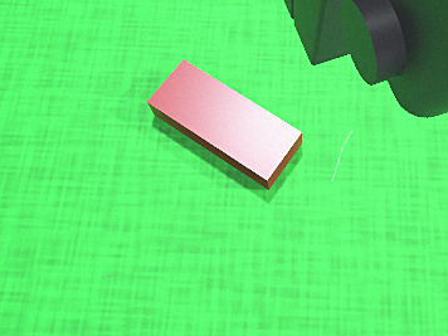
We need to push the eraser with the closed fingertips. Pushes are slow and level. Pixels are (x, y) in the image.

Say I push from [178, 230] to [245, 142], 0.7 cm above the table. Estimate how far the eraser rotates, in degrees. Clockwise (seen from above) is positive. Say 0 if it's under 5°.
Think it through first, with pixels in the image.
In the image, it goes mostly up.
The center of mass is at [225, 123].
The push's line passes right of the center of mass.
Pushing up, right of the center of mass, turns it counterclockwise.
Answer: -36
